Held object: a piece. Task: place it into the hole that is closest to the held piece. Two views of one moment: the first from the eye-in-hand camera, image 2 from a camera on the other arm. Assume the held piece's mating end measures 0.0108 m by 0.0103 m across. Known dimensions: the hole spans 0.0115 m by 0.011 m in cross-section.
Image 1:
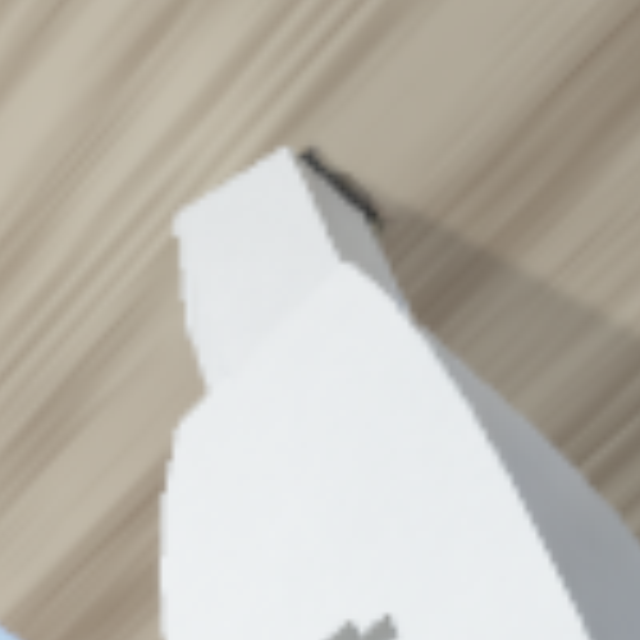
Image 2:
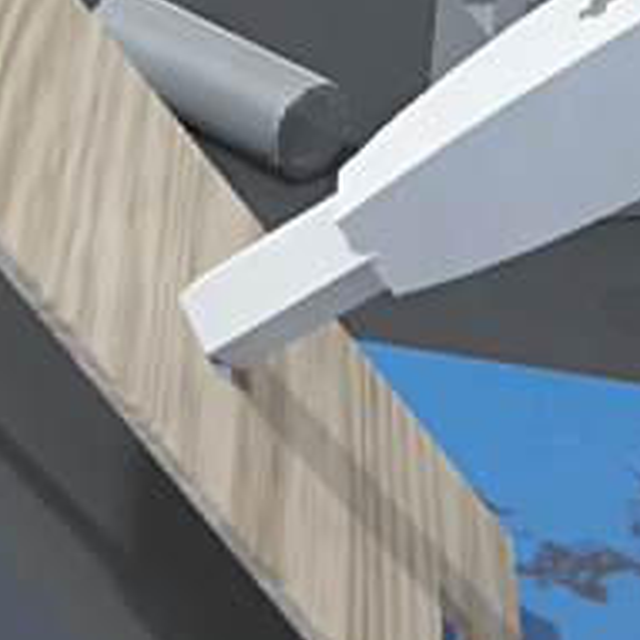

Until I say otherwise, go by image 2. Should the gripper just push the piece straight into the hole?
No. Tilt the piece's rear end 5° away from the camera, pivoting on its tip. Move the piece 2.0 mm down in the image and 1.0 mm away from the camera. Then push it straight in.
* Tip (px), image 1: (259, 241)
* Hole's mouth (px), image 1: (283, 259)
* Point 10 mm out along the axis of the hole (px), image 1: (329, 327)
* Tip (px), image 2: (211, 325)
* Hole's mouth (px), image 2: (220, 343)
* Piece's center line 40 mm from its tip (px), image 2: (533, 133)
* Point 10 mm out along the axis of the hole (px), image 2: (299, 297)
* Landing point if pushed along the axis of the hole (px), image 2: (207, 327)
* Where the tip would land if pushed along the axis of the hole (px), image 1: (257, 238)
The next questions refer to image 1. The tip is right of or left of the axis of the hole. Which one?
Left
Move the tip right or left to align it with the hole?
Right
